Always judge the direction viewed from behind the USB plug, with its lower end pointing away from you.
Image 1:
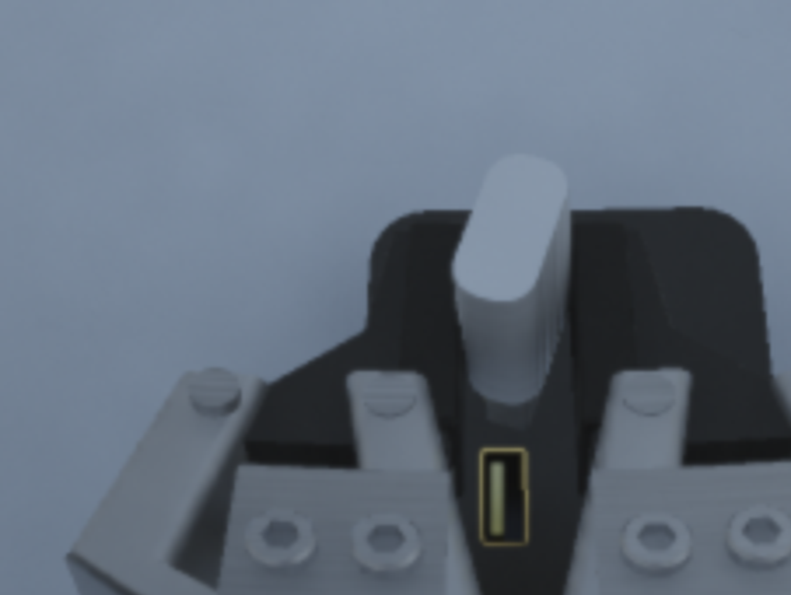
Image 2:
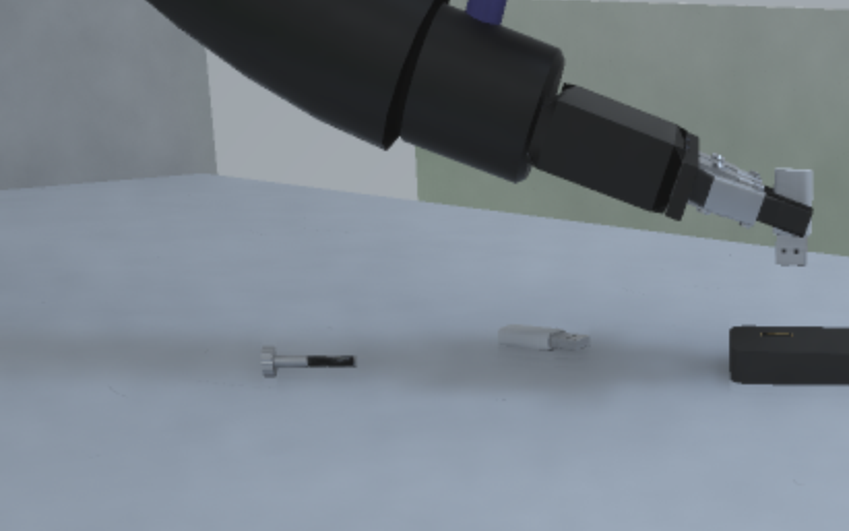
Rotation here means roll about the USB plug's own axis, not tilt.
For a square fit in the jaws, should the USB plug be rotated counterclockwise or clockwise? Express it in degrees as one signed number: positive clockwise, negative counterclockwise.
-18
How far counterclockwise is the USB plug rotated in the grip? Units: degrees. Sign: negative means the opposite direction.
-18
